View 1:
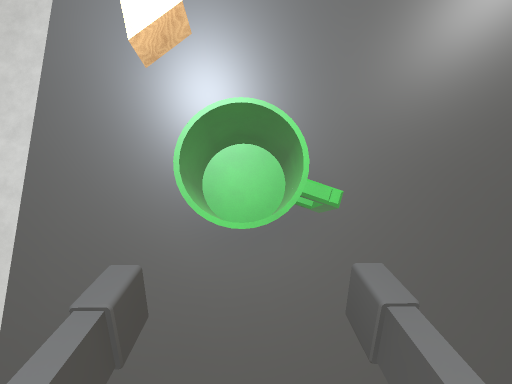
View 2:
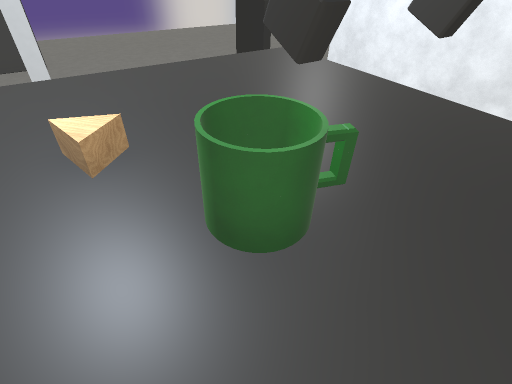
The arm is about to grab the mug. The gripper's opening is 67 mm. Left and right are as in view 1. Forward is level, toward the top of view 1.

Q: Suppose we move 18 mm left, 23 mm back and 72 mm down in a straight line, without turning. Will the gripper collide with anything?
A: No
